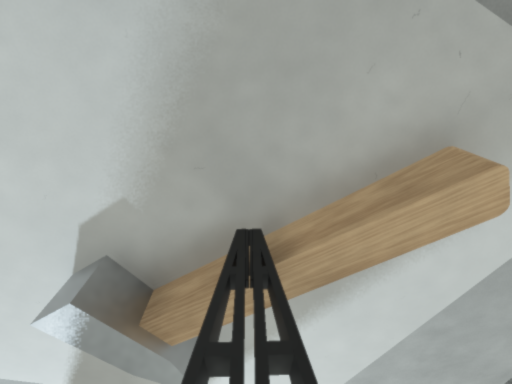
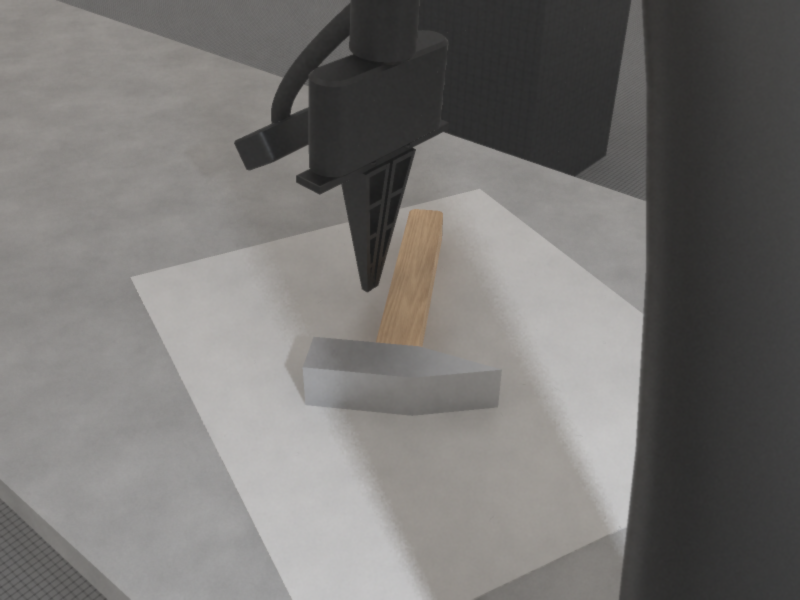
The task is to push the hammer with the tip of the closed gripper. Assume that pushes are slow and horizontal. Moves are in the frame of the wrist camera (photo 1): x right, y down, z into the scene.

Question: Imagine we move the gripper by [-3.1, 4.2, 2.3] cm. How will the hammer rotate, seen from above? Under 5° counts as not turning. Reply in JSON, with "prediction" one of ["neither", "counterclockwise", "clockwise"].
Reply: {"prediction": "clockwise"}

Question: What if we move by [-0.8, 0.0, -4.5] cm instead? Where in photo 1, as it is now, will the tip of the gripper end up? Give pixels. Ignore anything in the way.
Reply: [217, 261]

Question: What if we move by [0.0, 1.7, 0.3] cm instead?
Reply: [249, 264]
